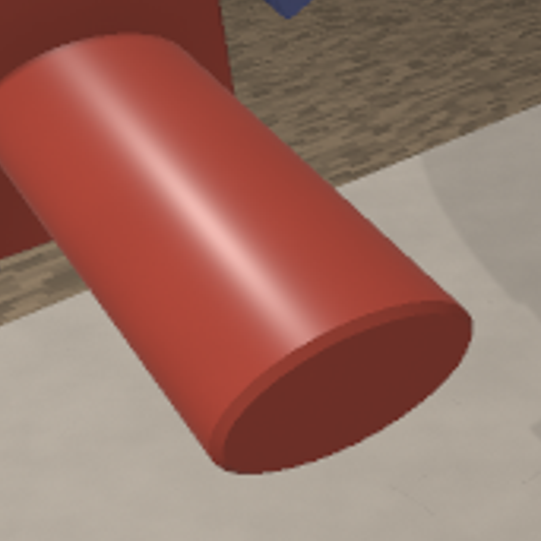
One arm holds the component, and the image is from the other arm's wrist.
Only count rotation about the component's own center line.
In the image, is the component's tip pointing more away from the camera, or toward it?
toward
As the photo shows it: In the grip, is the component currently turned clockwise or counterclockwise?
clockwise
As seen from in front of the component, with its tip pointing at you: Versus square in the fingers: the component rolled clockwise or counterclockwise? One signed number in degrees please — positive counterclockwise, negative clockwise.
-26
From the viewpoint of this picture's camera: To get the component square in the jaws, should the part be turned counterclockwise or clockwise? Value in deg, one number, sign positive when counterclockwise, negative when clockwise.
26
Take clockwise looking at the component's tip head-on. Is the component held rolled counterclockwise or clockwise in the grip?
clockwise
